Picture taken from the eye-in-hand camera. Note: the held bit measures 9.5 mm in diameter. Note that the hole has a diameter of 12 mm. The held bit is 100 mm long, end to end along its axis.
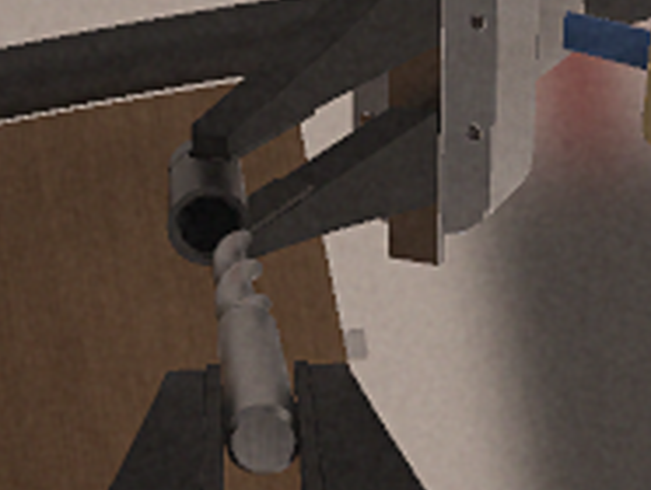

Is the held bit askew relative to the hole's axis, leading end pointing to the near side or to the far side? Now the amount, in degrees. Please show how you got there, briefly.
If it were straight, the held bit would be seen about 22° from end-on
It's seen about 14° from end-on
Its back end leans 22 - 14 = 8° to the near side, so its leading end points to the far side
Final answer: far side, 8 deg
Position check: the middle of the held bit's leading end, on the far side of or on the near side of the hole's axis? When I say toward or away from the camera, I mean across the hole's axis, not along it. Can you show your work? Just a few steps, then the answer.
Leading end at x=234, y=249, hole at x=208, y=226
Gap along the axis ≈ 4.2 mm
Pushed straight in, it lands at x=233, y=242
Its miss has a component of 17.8 px to the far side
Scale that way ≈ 4.63 px/mm
Offset = 17.8 / 4.63 = 3.8 mm
Final answer: far side
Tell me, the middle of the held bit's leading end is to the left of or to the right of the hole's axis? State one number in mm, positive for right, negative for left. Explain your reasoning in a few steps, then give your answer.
Leading end at x=234, y=249, hole at x=208, y=226
Gap along the axis ≈ 4.2 mm
Pushed straight in, it lands at x=233, y=242
Its miss has a component of 22.8 px right
Scale that way ≈ 4.99 px/mm
Offset = 22.8 / 4.99 = 4.6 mm
Final answer: 4.6
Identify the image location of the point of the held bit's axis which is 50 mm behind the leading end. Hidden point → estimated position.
x=245, y=322
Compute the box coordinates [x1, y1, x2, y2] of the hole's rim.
[179, 198, 238, 254]
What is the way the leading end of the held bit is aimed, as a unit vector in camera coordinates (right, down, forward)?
[-0.08, -0.39, 0.92]
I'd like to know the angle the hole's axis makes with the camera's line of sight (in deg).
21 deg
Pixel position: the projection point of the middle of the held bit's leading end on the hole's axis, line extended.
x=209, y=234
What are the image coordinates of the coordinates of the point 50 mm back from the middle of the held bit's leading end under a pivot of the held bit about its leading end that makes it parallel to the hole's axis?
x=249, y=364
